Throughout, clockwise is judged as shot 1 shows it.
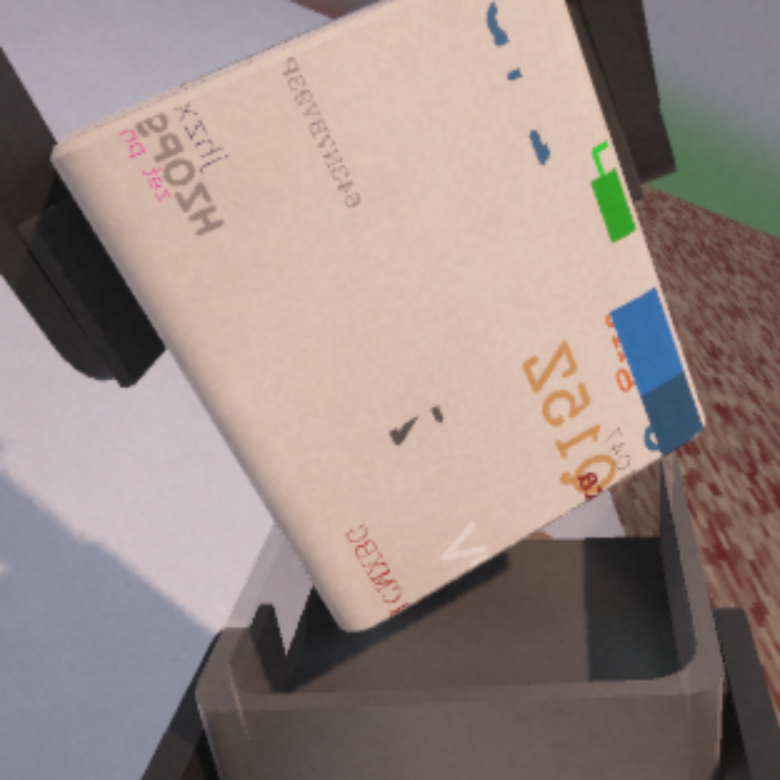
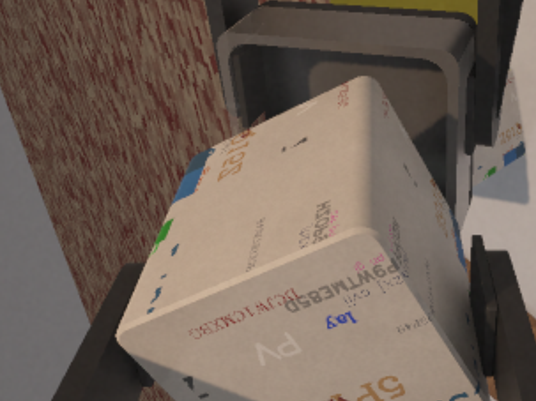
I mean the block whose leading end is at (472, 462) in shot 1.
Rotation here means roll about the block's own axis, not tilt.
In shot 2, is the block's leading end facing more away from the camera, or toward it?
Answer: away
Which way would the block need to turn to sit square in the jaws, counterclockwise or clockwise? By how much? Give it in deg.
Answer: clockwise, 25°
